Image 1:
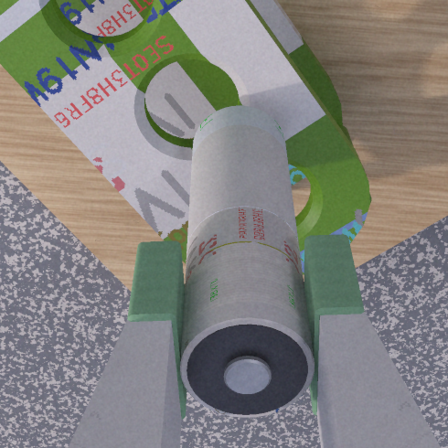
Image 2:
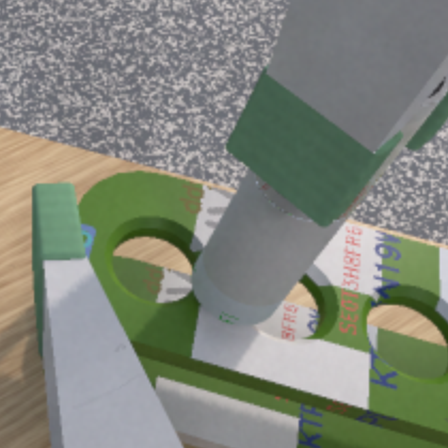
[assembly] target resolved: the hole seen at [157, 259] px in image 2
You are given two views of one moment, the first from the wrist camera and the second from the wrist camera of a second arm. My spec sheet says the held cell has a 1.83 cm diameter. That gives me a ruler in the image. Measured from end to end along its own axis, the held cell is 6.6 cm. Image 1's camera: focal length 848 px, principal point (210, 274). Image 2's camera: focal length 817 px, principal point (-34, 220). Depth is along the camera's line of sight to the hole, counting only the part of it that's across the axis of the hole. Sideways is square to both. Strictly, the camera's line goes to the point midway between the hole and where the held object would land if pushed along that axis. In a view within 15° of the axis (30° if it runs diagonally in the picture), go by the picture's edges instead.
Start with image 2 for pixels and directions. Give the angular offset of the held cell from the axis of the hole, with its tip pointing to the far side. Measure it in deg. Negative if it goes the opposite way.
-2

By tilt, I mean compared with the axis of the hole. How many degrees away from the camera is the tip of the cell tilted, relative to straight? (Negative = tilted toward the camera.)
-2°

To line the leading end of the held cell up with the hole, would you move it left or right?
Left

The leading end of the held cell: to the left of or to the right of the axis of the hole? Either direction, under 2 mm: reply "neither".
Right
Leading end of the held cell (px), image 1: (239, 147)
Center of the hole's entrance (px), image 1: (269, 204)
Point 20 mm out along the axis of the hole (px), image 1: (278, 258)
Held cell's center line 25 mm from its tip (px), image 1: (241, 214)
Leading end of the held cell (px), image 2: (234, 287)
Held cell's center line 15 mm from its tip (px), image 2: (260, 248)
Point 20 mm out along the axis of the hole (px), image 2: (181, 207)
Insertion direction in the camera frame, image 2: [-0.04, 0.55, 0.84]
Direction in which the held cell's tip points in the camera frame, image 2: [-0.06, 0.57, 0.82]
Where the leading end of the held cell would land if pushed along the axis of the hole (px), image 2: (230, 293)
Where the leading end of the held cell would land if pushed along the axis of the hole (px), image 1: (238, 140)
